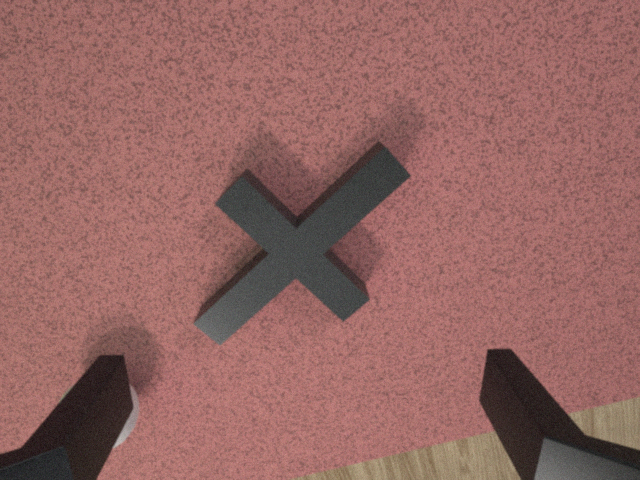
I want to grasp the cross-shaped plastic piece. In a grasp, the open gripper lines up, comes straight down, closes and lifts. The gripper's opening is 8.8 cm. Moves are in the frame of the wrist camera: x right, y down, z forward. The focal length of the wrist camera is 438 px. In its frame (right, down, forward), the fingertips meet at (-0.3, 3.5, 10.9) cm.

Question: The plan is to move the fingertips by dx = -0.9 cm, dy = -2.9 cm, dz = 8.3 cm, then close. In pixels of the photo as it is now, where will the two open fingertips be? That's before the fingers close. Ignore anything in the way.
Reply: (190, 252) and (391, 250)

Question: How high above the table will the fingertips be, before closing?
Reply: 2.1 cm

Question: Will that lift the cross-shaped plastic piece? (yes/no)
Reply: no

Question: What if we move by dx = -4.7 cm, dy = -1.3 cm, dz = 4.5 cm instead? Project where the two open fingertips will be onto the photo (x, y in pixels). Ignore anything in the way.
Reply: (49, 303) and (301, 299)

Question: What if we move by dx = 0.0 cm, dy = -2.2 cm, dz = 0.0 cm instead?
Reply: (129, 294) and (482, 289)

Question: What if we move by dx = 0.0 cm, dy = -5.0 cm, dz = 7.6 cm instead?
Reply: (208, 205) and (416, 204)

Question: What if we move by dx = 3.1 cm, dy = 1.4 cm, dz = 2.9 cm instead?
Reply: (268, 397) and (545, 392)

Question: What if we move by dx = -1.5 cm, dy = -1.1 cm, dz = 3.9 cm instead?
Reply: (135, 313) and (397, 309)

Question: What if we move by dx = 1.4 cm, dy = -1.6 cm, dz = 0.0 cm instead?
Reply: (187, 319) and (540, 314)
